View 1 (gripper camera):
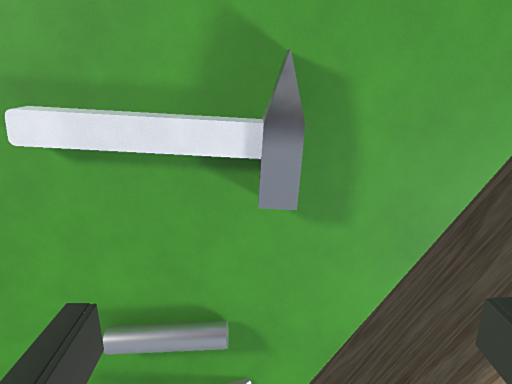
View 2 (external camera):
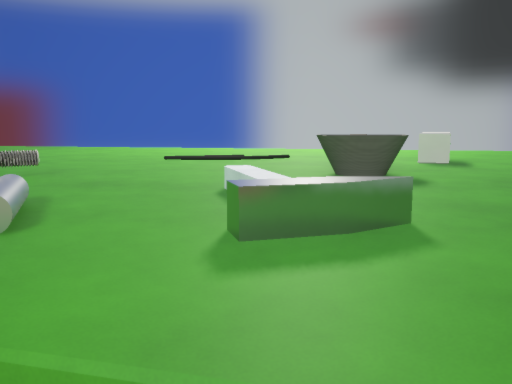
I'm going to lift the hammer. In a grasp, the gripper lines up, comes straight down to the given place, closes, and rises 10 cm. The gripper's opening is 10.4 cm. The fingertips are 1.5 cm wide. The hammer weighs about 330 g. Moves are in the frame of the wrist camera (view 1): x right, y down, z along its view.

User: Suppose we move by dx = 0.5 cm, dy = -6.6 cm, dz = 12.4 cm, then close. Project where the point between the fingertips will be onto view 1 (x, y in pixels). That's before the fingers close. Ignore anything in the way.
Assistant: (279, 142)

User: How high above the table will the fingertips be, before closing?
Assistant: 1.1 cm

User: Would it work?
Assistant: No
